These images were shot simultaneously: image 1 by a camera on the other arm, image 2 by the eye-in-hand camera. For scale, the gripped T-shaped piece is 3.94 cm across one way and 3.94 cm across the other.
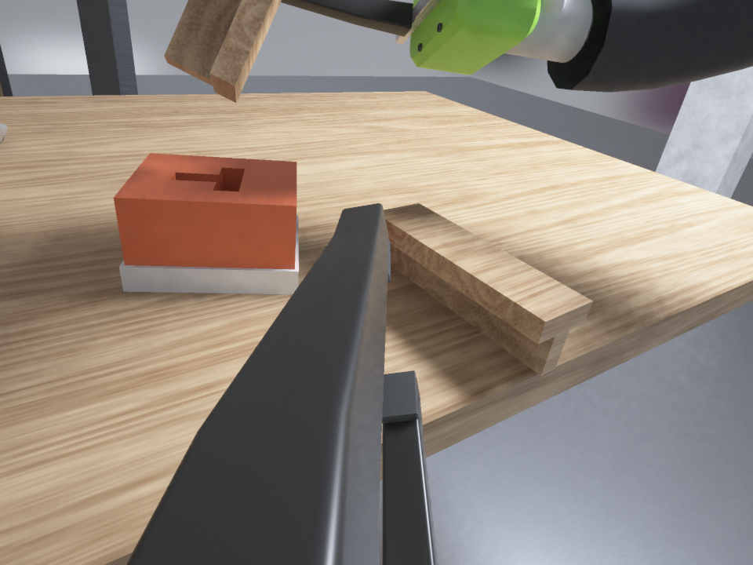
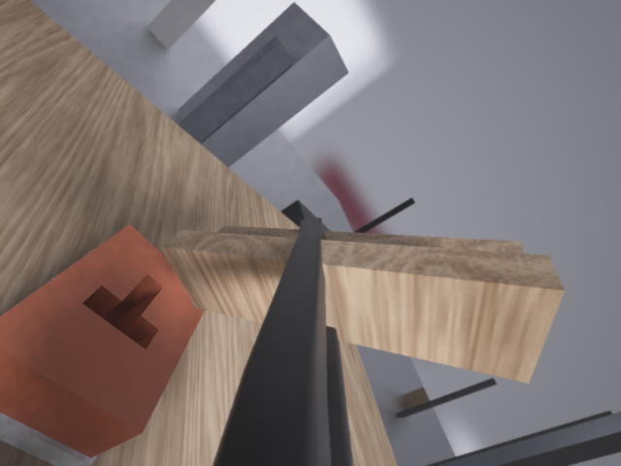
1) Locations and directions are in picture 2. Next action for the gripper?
Swing the gripped T-shaped piece's tail end 29 deg up in the image and 18 deg away from the camera, pivoting on its tip. Then slide it straight in.
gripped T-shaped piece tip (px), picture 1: (201, 77)
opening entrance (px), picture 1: (207, 177)
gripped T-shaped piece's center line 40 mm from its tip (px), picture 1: (230, 10)
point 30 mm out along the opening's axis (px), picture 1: (204, 127)
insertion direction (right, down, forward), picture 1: [-0.10, 0.86, 0.50]
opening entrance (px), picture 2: (137, 301)
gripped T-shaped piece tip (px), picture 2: (206, 254)
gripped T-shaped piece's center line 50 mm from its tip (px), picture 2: (288, 264)
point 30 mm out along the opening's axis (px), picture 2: (171, 278)
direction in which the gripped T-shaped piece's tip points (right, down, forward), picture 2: [-0.91, -0.05, 0.42]
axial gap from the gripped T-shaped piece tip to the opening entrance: 5.71 cm
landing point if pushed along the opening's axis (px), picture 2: (138, 301)
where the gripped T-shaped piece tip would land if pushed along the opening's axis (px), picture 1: (207, 177)
